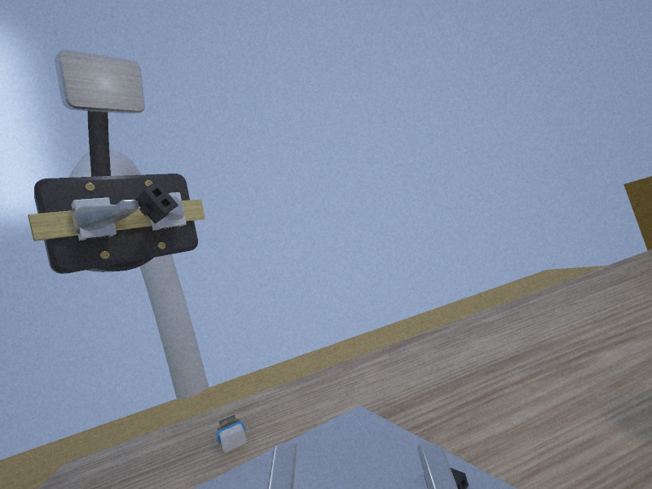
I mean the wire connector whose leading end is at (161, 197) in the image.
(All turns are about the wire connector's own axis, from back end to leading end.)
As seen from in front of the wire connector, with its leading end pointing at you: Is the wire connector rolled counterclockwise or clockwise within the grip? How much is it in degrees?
Counterclockwise, 28 deg

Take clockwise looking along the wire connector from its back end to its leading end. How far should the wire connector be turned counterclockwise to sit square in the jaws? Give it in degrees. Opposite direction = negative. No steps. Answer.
28

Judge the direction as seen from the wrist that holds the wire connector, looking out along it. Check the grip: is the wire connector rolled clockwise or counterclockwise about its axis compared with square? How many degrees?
Clockwise, 28 deg
